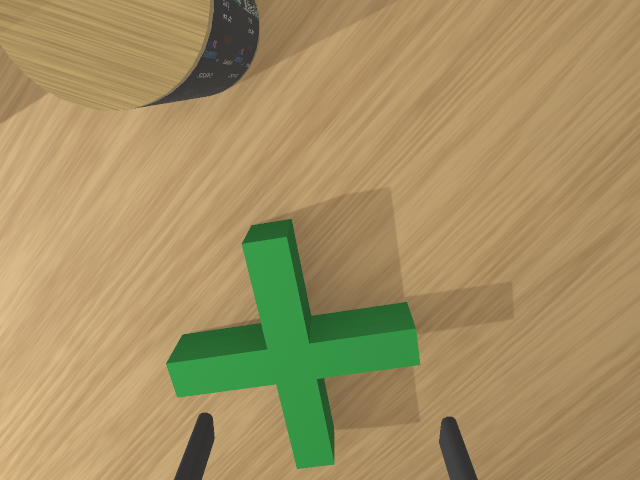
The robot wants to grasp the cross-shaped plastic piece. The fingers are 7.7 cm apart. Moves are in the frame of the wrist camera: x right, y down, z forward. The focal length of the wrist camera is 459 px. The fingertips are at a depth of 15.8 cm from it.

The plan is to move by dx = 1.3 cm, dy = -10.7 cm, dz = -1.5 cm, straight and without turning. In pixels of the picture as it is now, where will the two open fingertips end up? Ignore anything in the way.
(246, 101) and (494, 102)

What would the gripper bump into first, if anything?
Nothing

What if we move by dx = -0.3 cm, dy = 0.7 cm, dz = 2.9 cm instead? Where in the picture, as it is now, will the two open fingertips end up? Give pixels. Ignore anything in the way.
(222, 413) and (412, 416)

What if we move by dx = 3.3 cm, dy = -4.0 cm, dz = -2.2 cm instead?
(309, 319) and (571, 322)

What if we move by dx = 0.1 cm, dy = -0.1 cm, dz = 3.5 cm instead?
(236, 390) and (420, 393)

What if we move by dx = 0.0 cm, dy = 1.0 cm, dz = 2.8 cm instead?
(230, 421) and (421, 424)

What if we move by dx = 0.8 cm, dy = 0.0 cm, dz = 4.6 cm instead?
(256, 384) and (430, 386)
